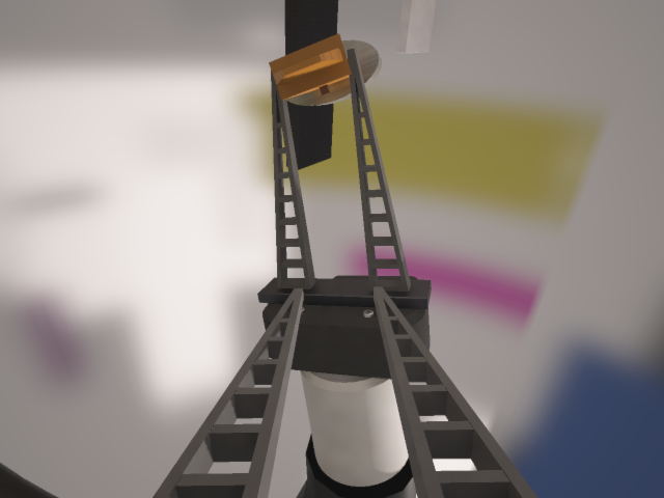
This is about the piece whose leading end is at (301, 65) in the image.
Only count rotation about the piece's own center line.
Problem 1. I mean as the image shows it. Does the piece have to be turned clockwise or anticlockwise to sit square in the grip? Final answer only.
Clockwise
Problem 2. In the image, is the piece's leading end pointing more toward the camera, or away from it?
Toward
